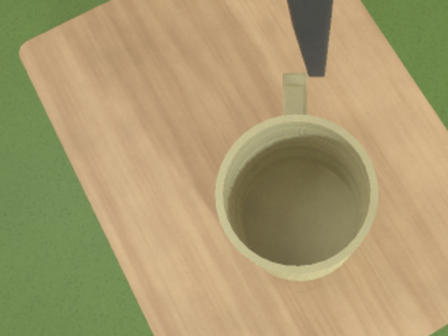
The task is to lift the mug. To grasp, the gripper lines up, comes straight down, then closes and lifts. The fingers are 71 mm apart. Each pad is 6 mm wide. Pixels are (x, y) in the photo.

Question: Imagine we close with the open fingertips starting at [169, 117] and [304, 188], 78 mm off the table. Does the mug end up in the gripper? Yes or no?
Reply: No
